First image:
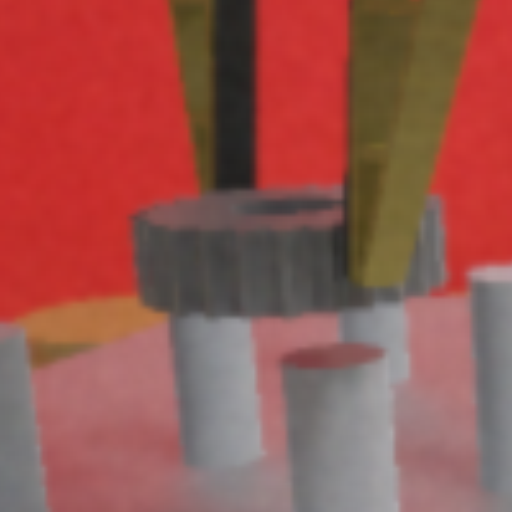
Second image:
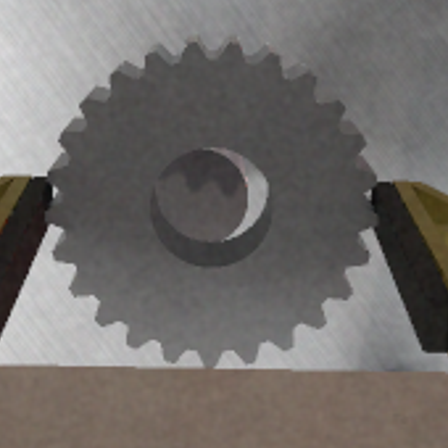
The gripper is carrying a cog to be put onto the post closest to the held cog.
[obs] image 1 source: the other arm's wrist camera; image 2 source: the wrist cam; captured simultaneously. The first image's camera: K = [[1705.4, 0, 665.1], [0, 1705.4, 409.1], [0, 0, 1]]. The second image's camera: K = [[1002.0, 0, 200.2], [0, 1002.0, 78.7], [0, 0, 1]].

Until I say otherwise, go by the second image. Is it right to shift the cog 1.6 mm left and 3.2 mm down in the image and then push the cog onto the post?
Yes. It's already straight, so go ahead.

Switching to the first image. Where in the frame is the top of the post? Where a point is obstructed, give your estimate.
(333, 355)

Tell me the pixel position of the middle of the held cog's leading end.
(295, 287)

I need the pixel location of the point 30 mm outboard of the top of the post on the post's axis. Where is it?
(312, 83)

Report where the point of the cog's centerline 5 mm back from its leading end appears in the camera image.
(291, 242)

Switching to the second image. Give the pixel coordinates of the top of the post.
(197, 198)

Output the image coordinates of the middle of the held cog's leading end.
(211, 187)

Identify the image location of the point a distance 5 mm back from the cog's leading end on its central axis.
(211, 198)

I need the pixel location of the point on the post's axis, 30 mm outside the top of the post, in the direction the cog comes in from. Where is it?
(192, 281)

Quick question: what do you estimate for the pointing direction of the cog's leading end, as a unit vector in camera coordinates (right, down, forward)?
[0.01, -0.13, 0.99]

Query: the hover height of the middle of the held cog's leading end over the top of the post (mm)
7.9 mm

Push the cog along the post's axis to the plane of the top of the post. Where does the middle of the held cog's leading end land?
(211, 171)

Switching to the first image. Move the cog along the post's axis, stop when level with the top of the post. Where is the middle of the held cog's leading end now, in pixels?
(301, 357)

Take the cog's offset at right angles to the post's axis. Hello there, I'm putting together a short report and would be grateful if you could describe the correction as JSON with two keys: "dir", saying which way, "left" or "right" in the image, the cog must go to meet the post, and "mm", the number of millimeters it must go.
{"dir": "right", "mm": 3.6}
